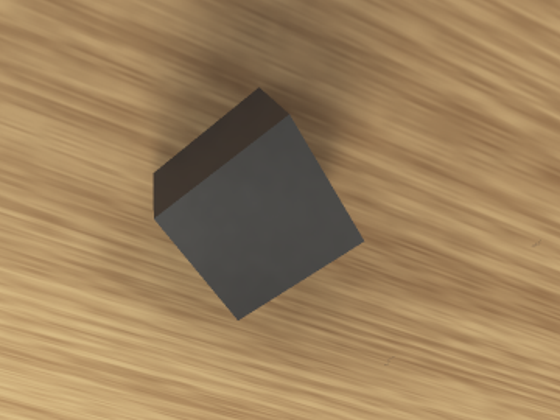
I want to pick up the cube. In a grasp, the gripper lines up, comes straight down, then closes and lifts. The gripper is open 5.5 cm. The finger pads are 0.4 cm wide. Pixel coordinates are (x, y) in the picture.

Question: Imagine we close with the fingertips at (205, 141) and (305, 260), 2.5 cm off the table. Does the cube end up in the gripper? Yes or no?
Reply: Yes
